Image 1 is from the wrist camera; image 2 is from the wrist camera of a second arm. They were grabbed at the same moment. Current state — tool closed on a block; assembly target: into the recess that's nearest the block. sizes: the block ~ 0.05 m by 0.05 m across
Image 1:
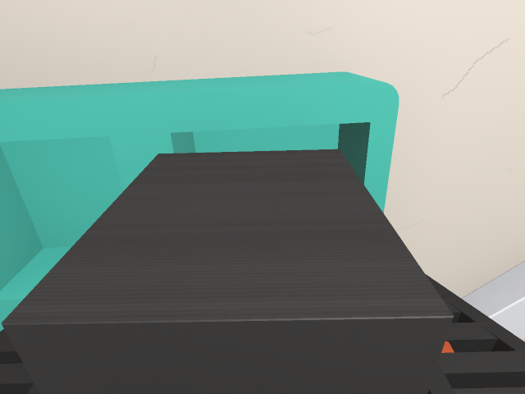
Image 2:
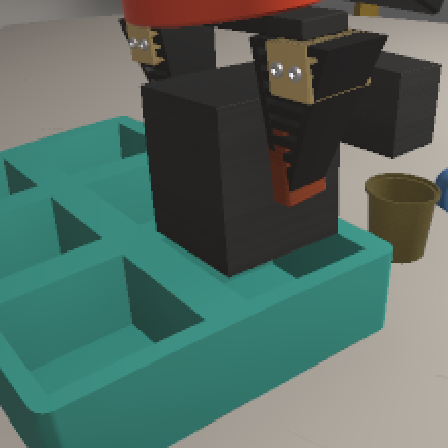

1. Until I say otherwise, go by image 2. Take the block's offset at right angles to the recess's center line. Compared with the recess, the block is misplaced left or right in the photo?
Left

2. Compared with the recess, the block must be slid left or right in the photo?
Right

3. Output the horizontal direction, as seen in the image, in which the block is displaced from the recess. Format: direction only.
left

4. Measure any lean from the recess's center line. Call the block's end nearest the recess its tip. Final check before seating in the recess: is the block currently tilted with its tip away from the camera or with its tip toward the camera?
It is tilted with its tip 1.6° toward the camera.

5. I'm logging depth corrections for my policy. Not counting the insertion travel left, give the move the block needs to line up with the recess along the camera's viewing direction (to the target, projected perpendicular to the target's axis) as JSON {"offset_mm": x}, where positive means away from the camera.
{"offset_mm": -4.1}

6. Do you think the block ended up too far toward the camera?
No

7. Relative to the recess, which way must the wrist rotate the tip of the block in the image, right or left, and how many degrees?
Left, 2.1 degrees
